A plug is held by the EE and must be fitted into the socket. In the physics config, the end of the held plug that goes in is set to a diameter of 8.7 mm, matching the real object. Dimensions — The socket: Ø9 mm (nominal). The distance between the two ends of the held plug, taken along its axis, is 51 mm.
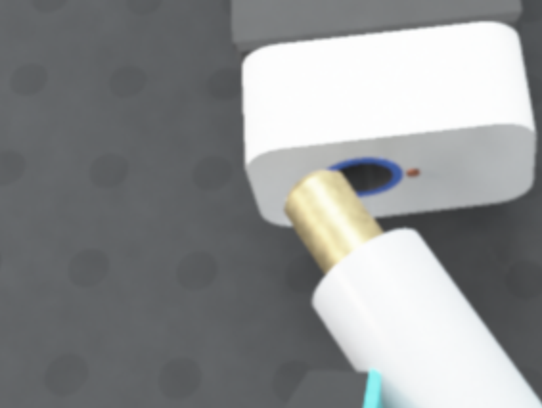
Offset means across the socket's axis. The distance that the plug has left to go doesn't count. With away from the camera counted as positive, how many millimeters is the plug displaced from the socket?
-13.5 mm
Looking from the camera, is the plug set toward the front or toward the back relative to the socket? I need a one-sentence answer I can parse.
It is set toward the front.
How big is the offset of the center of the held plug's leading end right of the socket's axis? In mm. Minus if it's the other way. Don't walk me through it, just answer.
-7.2
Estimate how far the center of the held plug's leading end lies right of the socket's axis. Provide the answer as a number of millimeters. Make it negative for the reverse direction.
-7.2
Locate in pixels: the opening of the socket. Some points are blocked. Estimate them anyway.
(361, 177)
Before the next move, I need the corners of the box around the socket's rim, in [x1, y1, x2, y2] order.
[329, 162, 393, 192]
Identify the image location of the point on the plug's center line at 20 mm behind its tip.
(393, 309)
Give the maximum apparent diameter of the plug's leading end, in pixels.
48
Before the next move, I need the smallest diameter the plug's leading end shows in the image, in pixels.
20
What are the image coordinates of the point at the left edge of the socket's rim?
(329, 180)
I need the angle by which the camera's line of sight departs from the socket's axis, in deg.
62
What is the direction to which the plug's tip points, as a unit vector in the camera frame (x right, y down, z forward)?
[-0.57, -0.69, 0.44]
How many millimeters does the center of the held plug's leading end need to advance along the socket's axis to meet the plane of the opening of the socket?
7.7 mm
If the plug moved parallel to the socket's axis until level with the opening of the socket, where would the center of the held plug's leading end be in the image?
(304, 134)
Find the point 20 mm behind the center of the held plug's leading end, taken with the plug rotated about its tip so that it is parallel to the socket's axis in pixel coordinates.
(317, 335)
